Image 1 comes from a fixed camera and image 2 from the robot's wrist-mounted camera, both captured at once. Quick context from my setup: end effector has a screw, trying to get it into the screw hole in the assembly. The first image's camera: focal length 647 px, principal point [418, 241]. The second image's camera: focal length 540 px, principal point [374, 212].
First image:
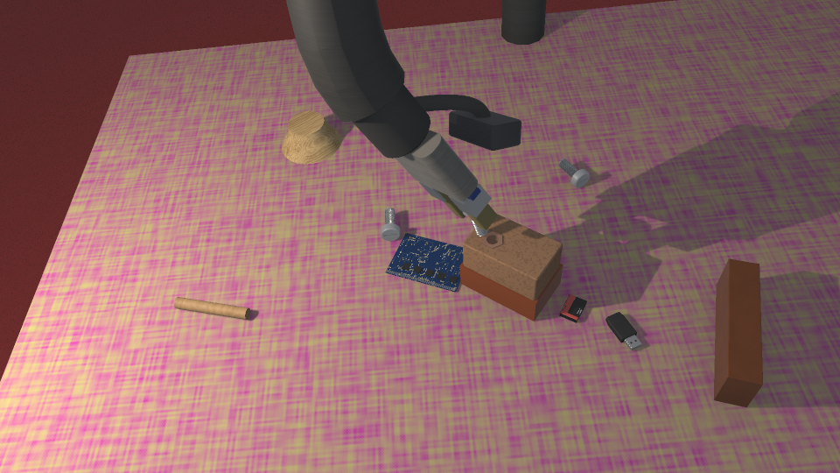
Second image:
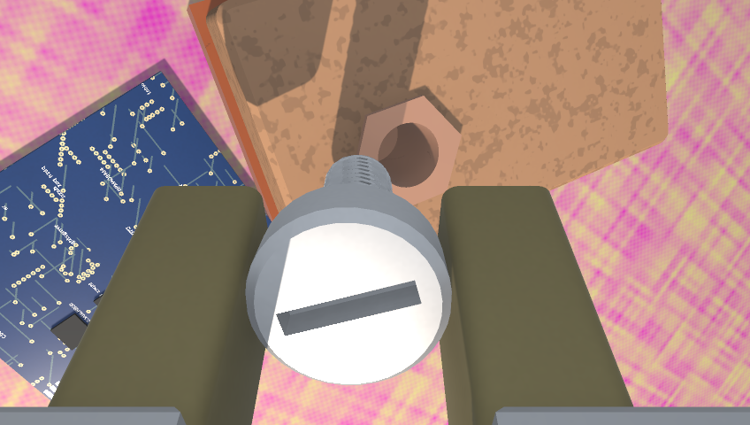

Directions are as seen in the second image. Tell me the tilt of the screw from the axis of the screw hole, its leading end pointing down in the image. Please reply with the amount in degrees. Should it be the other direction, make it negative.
-4
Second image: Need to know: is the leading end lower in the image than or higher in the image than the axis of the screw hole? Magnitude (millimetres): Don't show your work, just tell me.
Lower, 3.7 mm
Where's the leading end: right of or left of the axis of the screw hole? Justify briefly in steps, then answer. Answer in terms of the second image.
Leading end at [358, 186], screw hole at [409, 155]
Gap along the axis ≈ 4.0 mm
Pushed straight in, it lands at [351, 180]
Its miss has a component of 57.3 px left
Scale that way ≈ 5.16 px/mm
Offset = 57.3 / 5.16 = 11.1 mm
So: Left
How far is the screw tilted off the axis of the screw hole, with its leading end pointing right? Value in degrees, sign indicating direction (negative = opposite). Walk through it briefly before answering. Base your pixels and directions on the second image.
Leading end at [358, 186]
30 mm back along its center line: [351, 269]
If it were straight, that would be at [430, 248]
The difference has a component of 74.5 px left
At about 7.62 px/mm, that's 74.5 / 7.62 = 9.8 mm
Its rear end leans asin(9.8 / 30) = 19° that way, so its leading end points right
So: 19
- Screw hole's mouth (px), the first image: [492, 239]
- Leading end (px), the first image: [482, 232]
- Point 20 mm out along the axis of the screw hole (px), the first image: [492, 226]
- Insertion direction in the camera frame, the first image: [0.08, 0.63, 0.77]
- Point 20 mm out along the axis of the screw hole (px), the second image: [459, 183]
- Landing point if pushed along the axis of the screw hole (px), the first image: [482, 235]
